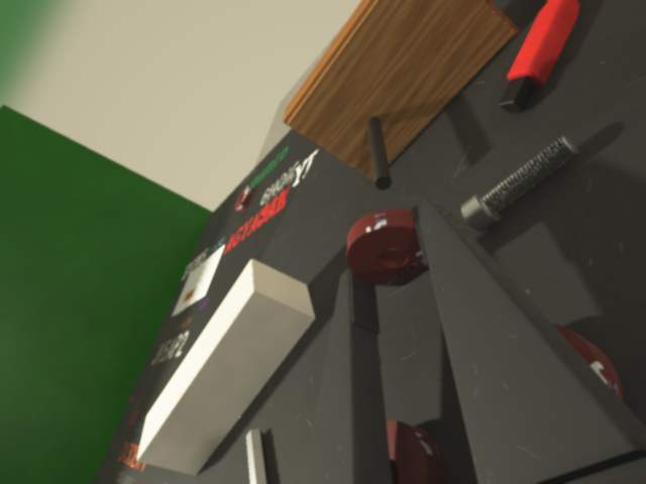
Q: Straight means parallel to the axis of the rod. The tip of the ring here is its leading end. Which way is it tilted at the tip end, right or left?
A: right
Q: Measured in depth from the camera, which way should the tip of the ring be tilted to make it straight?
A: Away from the camera
